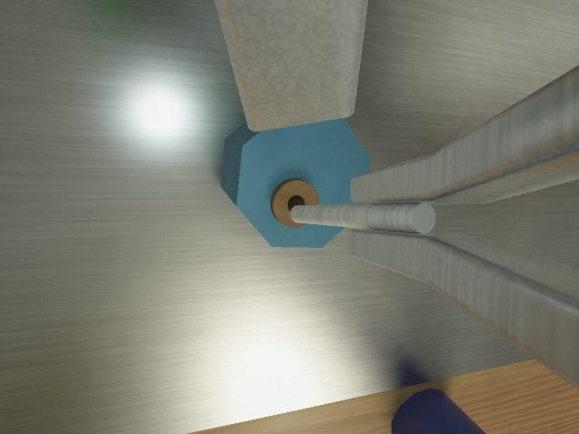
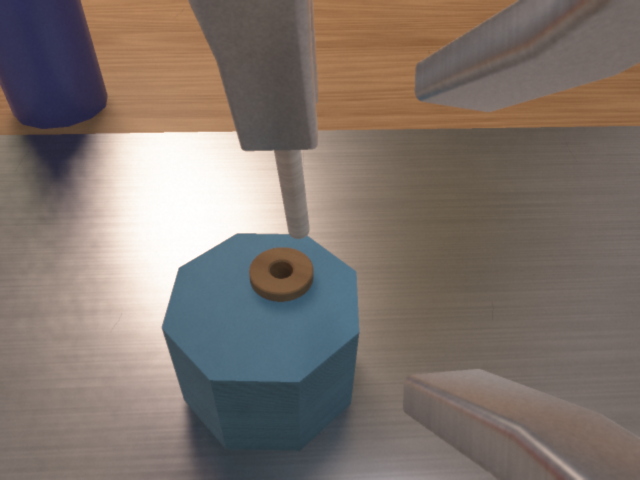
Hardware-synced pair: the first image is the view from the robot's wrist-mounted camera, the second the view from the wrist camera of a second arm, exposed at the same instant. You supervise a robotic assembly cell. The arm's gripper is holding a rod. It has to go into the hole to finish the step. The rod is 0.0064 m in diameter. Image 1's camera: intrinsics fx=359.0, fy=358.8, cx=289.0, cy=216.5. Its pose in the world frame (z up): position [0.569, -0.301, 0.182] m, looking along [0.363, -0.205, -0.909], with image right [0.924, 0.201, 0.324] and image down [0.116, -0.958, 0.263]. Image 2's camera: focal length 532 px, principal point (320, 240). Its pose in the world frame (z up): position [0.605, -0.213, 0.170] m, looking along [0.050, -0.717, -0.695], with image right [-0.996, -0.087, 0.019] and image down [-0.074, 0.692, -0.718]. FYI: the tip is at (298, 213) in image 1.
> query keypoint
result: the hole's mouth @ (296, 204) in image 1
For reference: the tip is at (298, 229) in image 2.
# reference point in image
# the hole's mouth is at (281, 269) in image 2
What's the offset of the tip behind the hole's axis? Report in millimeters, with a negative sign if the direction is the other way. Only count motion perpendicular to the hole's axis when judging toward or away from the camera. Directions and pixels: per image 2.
-0.5
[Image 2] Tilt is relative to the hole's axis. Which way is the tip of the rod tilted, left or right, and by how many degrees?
Right, 4 degrees
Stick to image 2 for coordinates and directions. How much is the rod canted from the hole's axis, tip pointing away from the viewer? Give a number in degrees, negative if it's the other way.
14
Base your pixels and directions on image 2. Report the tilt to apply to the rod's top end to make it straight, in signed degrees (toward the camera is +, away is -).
-14°
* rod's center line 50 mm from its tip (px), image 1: (387, 217)
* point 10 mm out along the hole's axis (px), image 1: (305, 210)
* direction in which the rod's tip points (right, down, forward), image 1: [-0.40, -0.02, 0.92]
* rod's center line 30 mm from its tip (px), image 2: (289, 163)
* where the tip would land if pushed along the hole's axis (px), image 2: (299, 269)
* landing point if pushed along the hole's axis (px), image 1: (283, 203)
